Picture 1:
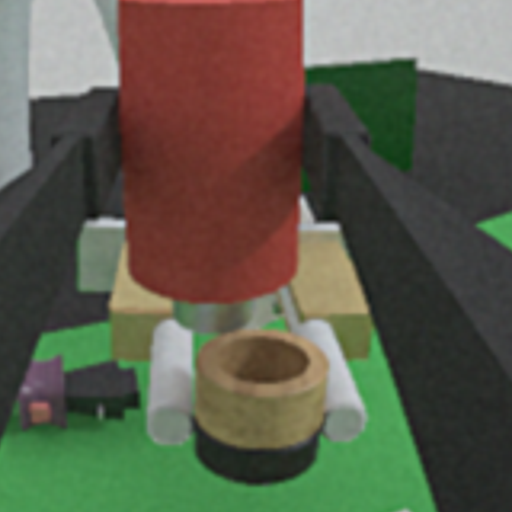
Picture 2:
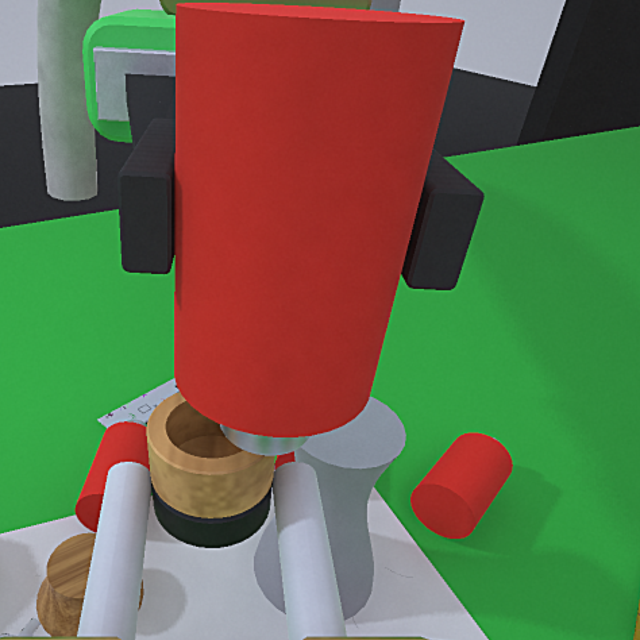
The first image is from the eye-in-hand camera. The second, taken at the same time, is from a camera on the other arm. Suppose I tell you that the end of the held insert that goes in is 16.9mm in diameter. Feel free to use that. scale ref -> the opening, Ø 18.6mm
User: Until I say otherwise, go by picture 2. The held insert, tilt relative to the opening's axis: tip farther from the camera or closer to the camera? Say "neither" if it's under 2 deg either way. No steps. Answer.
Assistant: Closer
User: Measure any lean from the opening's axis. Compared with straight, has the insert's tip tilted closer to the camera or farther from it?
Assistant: Closer to the camera.
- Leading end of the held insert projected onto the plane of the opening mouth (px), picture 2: [263, 450]
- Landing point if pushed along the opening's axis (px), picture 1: [212, 341]
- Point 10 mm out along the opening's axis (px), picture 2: [212, 385]
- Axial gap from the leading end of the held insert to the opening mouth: 6.3 mm
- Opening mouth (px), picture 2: [212, 424]
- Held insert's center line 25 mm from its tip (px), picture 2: [280, 304]
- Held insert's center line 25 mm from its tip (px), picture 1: [212, 200]
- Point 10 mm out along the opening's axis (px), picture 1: [266, 315]
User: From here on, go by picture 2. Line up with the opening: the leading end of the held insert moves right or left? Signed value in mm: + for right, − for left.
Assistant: -10.1
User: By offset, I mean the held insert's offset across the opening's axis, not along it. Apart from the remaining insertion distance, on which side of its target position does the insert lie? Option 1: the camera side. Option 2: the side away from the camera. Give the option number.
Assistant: 1
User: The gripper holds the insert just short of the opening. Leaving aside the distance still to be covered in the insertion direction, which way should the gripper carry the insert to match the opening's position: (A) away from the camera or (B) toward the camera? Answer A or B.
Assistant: A
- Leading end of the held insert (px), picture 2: [265, 425]
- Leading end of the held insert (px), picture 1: [213, 314]
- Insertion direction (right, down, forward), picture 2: [0.00, 0.79, 0.61]
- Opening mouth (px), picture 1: [262, 358]
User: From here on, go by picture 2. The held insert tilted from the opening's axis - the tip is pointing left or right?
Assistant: Left
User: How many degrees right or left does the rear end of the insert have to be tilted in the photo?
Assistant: 2° left.
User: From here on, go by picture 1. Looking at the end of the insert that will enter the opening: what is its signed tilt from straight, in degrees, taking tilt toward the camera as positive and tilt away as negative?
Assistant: -3°
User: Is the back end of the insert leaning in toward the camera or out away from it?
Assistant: toward
